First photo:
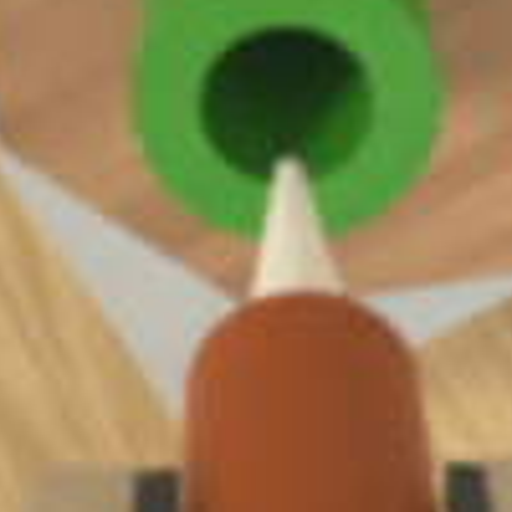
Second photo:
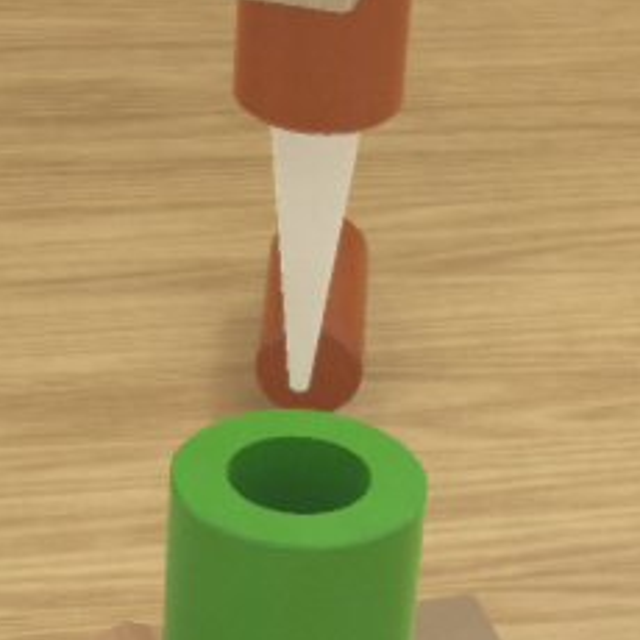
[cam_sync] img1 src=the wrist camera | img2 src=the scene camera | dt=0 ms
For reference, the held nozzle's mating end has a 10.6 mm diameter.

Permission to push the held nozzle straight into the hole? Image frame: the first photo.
Yes. It's lined up and straight, so slide it straight in.
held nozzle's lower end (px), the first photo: [289, 170]
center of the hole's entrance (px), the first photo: [286, 105]
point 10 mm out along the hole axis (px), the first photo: [288, 152]
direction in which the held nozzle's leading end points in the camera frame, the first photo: [-0.02, -0.28, 0.96]
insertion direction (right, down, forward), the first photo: [-0.01, -0.28, 0.96]
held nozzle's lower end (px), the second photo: [298, 386]
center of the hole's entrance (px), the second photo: [299, 474]
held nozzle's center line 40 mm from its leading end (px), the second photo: [319, 73]
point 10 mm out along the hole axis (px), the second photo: [304, 402]
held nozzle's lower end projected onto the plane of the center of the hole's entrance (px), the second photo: [292, 473]
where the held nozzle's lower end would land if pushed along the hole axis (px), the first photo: [287, 112]
